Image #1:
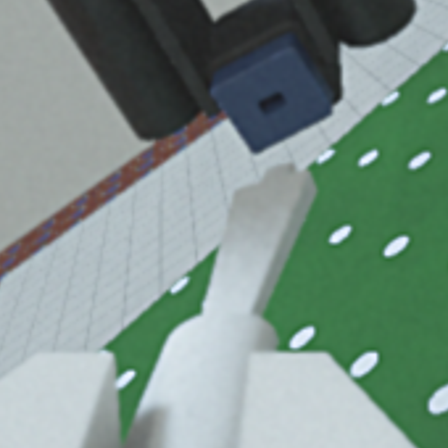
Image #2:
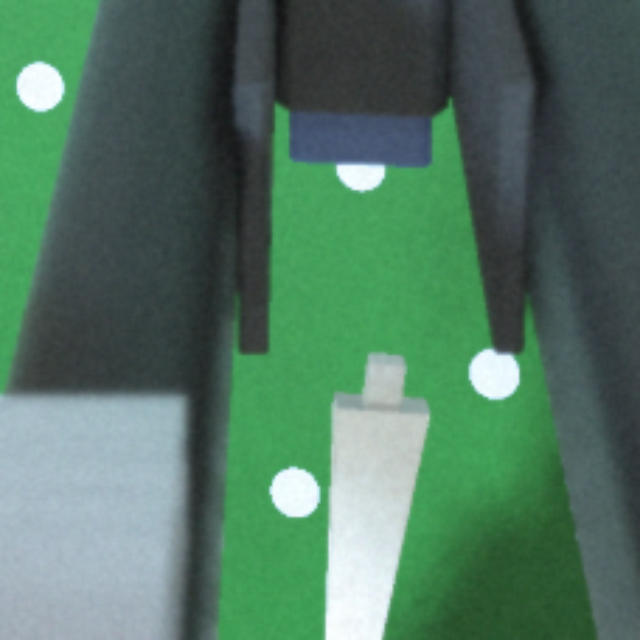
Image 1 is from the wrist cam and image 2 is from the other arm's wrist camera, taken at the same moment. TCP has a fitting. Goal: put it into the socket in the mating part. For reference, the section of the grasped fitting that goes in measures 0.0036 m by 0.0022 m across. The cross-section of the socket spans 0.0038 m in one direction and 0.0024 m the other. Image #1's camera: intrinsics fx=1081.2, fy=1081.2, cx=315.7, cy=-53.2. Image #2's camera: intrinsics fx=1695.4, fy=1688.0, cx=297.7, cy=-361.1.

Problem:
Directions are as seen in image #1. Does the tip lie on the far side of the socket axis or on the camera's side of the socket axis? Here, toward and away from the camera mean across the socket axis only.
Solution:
camera's side
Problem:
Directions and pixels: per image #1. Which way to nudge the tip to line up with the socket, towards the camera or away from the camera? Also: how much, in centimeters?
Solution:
away, 0.24 cm
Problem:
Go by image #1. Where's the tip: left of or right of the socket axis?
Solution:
right
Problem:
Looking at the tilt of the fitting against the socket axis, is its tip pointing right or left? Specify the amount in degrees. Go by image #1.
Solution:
right, 8 deg
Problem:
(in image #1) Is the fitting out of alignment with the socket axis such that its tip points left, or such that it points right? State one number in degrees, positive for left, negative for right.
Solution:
-8
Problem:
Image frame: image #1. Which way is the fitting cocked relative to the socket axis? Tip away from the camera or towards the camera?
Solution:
away
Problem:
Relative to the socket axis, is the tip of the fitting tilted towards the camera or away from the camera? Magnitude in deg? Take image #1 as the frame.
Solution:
away, 2 deg
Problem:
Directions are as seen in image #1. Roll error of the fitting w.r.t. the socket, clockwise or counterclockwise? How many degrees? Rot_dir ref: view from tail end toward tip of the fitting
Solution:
clockwise, 10 deg
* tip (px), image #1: (281, 172)
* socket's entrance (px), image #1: (272, 103)
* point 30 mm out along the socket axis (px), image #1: (263, 227)
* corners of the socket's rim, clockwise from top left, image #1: (256, 102), (279, 90), (288, 103), (265, 116)
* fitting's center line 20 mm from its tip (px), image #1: (248, 267)
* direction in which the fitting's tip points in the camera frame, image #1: [0.13, -0.27, 0.95]
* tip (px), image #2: (387, 359)
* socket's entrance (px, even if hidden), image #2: (362, 138)
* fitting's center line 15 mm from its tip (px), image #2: (369, 507)
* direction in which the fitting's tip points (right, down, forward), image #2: [0.11, -0.99, -0.05]
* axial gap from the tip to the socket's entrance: 2.22 cm
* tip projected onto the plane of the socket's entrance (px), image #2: (391, 144)
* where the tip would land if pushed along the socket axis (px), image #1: (286, 88)
